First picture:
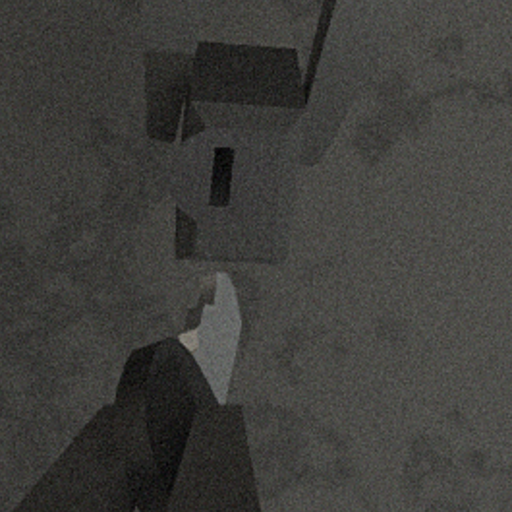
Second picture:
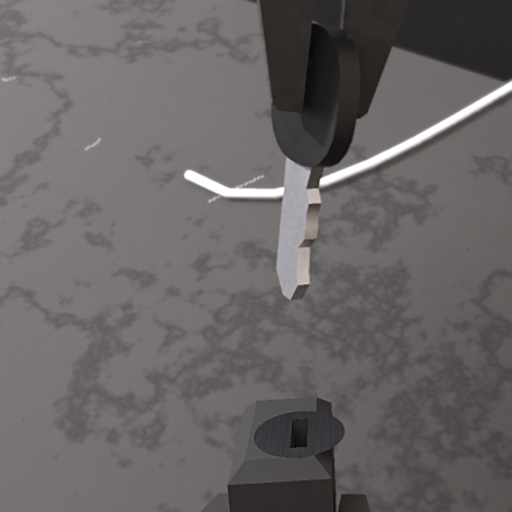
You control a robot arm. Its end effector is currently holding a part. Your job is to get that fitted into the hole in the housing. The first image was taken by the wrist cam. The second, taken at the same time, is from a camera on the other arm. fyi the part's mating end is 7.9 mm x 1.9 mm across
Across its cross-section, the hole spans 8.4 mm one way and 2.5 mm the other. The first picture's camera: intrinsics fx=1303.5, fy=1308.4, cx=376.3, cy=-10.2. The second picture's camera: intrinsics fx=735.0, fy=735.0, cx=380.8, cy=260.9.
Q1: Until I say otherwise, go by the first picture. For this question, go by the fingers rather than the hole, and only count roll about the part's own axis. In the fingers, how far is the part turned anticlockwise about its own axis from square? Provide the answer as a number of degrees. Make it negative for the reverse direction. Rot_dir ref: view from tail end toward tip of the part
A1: 22
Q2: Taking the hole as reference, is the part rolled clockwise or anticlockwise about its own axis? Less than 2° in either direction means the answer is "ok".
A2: Anticlockwise
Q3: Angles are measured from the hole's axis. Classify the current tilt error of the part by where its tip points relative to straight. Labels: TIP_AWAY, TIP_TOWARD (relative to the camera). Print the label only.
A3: TIP_AWAY
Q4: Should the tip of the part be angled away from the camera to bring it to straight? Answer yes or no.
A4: no
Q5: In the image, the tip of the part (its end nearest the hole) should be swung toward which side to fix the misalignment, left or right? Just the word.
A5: left
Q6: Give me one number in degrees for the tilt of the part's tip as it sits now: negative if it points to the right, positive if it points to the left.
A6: -8°
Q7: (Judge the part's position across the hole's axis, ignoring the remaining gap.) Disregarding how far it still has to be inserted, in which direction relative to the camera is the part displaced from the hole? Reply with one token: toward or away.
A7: away
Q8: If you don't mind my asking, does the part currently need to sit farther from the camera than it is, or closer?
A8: closer
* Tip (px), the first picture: (222, 283)
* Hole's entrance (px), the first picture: (221, 176)
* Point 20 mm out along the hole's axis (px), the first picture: (224, 265)
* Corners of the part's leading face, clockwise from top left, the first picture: (210, 277), (226, 272), (234, 289), (219, 295)
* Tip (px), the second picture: (292, 296)
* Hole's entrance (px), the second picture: (299, 433)
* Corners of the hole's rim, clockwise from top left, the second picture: (292, 420), (308, 419), (306, 447), (289, 448)
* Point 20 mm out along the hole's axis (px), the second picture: (291, 310)
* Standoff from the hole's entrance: 22 mm
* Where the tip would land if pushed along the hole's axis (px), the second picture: (300, 428)
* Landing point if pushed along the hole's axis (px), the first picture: (219, 186)
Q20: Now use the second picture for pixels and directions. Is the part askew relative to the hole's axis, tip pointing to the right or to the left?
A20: Left
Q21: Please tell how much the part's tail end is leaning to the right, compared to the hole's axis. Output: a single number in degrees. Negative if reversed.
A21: 9
